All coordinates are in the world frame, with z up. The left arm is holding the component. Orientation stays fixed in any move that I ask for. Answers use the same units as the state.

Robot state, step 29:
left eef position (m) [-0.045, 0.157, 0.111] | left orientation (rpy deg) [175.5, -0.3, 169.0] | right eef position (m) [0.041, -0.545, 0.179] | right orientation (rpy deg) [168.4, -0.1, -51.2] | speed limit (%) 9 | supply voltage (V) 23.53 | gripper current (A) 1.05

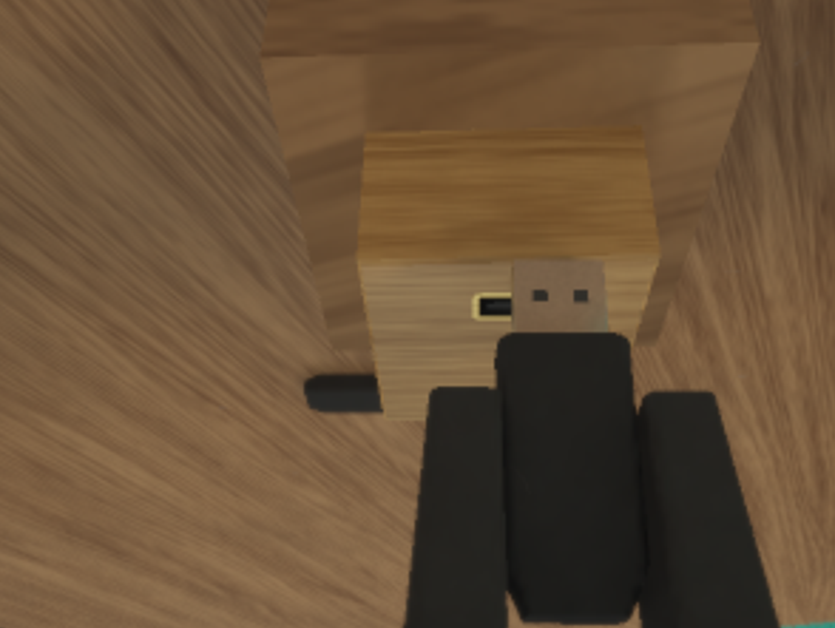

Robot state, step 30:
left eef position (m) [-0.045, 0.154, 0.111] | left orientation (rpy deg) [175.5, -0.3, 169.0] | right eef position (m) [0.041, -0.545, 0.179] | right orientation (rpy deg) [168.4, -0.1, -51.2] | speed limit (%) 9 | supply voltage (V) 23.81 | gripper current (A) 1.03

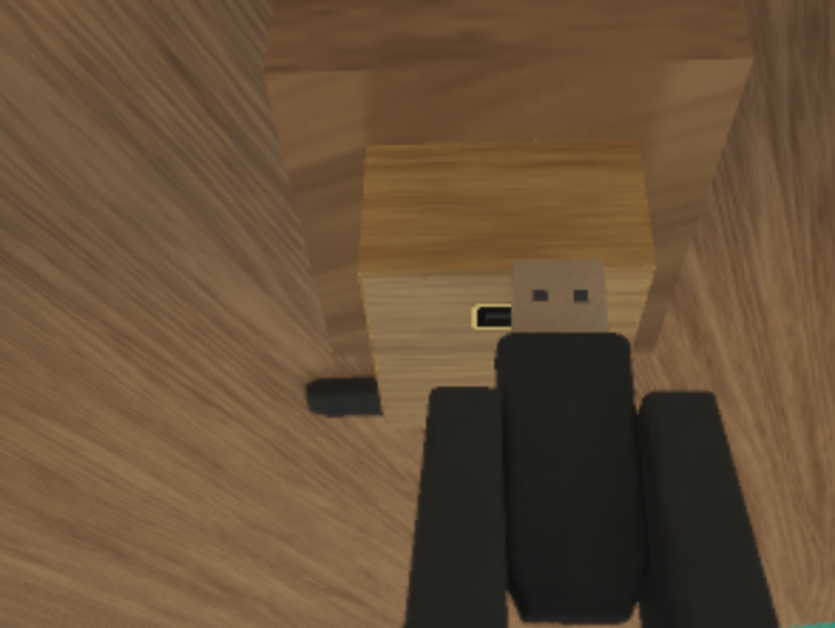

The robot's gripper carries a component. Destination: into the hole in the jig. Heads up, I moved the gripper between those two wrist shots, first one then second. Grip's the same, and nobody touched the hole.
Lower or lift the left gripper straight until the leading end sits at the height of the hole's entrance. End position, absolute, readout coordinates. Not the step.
[-0.045, 0.154, 0.108]

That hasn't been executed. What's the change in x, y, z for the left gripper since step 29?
[0.000, -0.003, 0.000]

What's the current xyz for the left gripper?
[-0.045, 0.154, 0.111]

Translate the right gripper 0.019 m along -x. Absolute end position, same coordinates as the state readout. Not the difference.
[0.022, -0.545, 0.179]
